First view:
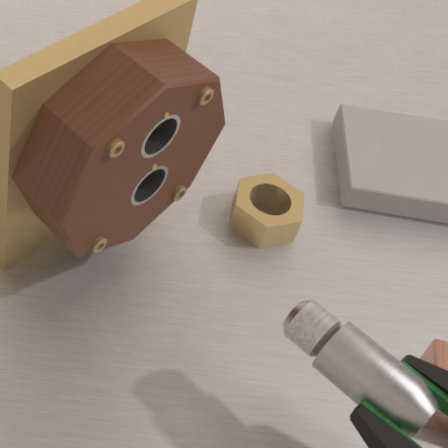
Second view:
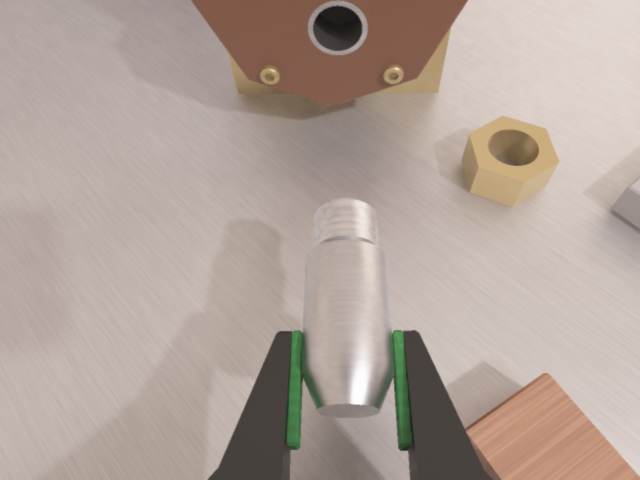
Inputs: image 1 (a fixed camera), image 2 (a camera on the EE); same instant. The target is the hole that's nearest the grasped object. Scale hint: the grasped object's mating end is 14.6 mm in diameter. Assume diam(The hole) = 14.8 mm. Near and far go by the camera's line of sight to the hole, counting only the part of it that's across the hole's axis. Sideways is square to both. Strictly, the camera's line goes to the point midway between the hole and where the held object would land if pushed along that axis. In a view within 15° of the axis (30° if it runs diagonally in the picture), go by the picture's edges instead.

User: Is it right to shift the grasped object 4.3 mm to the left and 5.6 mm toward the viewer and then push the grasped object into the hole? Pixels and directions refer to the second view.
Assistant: Not yet. Tilt the grasped object's back end 2 deg to the left, pivoting on its tip. Then make that move, and slide it straight in.
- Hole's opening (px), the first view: [149, 185]
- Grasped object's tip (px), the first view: [293, 313]
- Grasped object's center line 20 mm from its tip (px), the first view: [348, 357]
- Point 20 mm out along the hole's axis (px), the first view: [191, 222]
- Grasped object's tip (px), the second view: [345, 210]
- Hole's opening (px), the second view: [337, 29]
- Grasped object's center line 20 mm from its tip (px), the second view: [346, 285]
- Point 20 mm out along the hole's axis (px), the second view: [335, 73]
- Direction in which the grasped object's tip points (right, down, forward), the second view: [0.02, -0.84, 0.54]
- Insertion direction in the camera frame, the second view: [0.06, -0.85, 0.53]
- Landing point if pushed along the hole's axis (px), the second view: [351, 46]
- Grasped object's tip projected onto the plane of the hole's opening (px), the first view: [155, 191]
